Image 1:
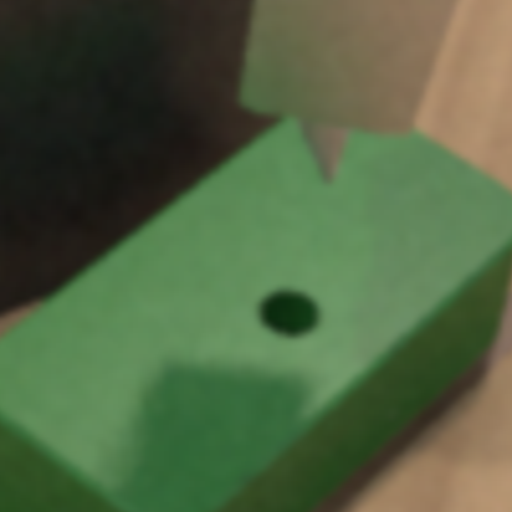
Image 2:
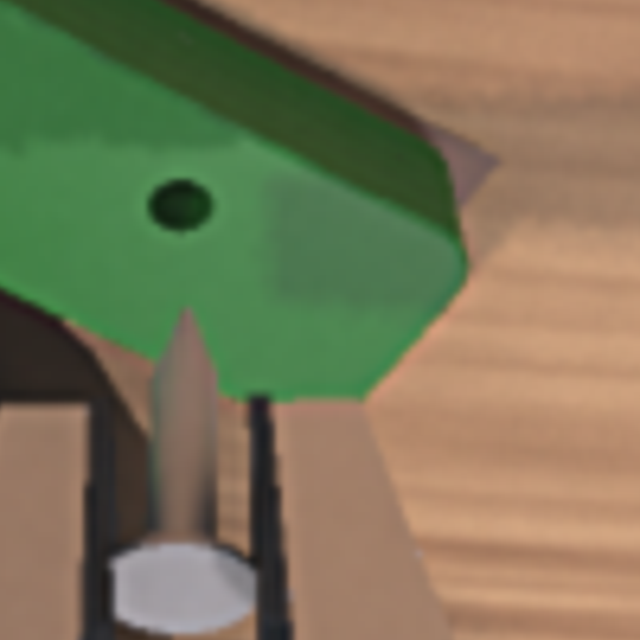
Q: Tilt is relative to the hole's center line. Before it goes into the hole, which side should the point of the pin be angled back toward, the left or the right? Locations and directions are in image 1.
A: It should be angled back toward the left.
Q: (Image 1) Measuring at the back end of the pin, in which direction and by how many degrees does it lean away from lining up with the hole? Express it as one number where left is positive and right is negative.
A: +9°
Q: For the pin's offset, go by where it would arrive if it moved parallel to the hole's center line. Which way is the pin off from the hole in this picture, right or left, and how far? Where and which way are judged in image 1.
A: Right, 1.5 mm
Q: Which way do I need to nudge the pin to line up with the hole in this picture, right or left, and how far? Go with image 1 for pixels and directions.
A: Left, 1.5 mm
